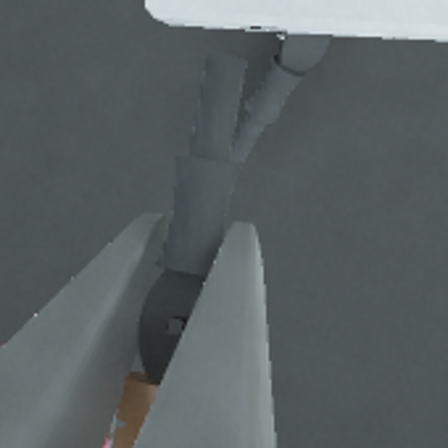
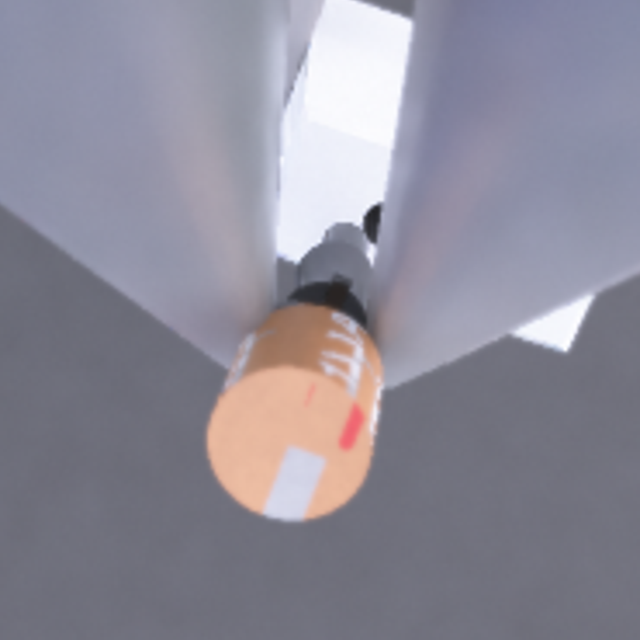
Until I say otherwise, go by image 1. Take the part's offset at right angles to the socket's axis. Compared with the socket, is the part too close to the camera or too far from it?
Too far

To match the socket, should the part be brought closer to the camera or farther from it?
Closer

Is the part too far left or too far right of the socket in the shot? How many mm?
Left, 3.0 mm

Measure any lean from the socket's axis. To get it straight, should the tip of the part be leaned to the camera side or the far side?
Lean it 8° to the camera side.

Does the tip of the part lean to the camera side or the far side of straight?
It leans to the far side, by 8°.

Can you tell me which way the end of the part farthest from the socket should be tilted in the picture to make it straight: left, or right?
Right

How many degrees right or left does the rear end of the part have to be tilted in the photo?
7° right.
